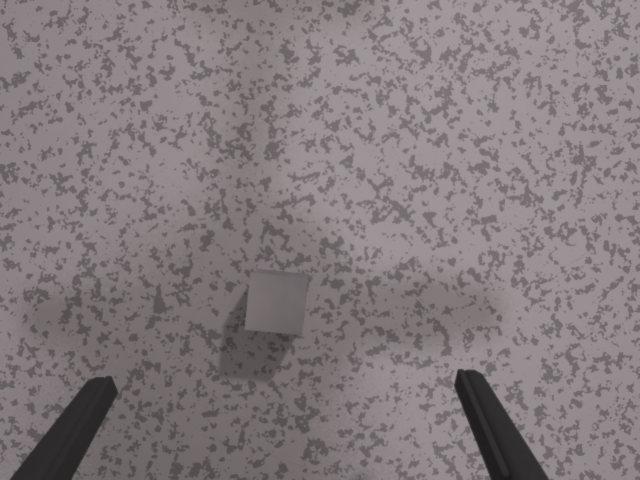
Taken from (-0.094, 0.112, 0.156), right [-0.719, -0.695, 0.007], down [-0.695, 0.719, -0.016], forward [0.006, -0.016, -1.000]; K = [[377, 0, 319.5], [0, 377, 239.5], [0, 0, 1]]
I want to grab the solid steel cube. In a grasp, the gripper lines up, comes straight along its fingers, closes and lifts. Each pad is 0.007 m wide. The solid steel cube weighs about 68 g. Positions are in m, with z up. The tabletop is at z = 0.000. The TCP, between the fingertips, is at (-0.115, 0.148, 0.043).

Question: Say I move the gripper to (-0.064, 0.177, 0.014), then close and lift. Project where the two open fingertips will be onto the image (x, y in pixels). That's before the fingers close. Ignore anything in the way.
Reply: (4, 317) and (275, 311)

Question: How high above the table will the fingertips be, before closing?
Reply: 0.014 m

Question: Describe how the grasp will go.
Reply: A finger hits the solid steel cube on the way in.
